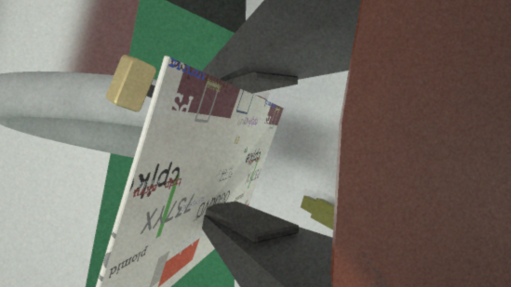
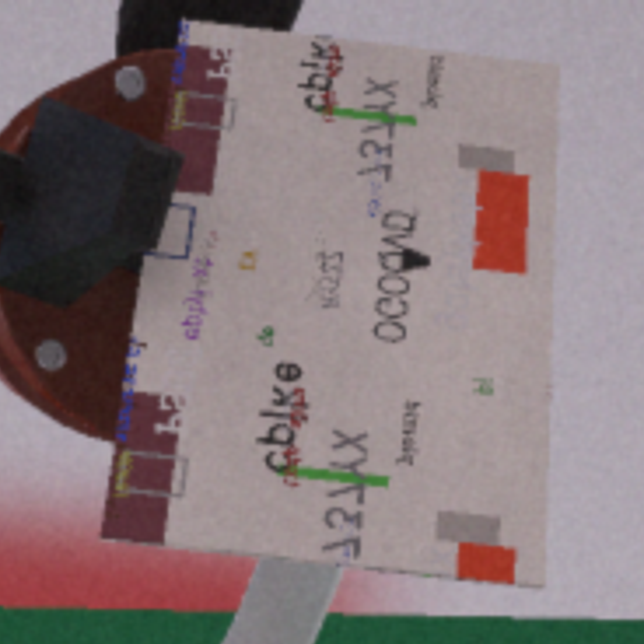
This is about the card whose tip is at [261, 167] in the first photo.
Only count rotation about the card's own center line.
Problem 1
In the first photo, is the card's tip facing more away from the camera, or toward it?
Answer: Away
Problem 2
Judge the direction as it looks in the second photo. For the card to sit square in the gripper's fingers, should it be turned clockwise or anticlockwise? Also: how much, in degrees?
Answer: 20 degrees clockwise
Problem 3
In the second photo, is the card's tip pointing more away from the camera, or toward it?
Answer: Toward
